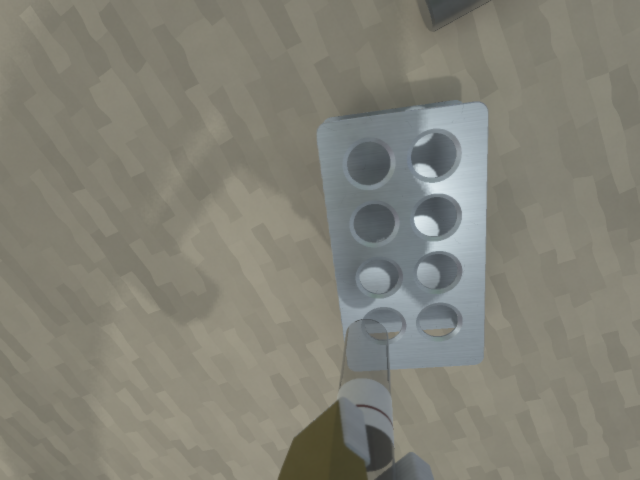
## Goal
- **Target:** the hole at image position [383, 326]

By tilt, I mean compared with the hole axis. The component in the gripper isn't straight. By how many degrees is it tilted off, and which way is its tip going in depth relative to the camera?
2°, tip away from the camera

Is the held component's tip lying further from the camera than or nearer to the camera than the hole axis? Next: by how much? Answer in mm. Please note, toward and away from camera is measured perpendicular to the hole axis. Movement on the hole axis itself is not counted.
13 mm nearer

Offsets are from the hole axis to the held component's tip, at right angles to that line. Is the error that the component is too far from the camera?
No

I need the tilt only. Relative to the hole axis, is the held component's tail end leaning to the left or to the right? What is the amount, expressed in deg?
3 degrees left

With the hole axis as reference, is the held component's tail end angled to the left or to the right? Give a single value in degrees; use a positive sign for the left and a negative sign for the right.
3

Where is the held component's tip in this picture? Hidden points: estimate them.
[366, 335]

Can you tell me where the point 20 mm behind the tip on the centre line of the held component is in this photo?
[365, 367]

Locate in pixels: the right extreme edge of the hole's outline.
[402, 325]

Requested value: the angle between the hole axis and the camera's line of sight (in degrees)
34

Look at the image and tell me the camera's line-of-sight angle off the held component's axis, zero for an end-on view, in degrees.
34

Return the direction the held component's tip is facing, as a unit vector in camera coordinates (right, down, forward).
[0.14, -0.34, 0.93]

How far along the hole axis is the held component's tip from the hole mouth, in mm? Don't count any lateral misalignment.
26 mm

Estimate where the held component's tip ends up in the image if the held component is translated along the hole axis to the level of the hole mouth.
[364, 304]

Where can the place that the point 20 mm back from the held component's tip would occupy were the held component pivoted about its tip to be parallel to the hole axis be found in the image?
[368, 368]
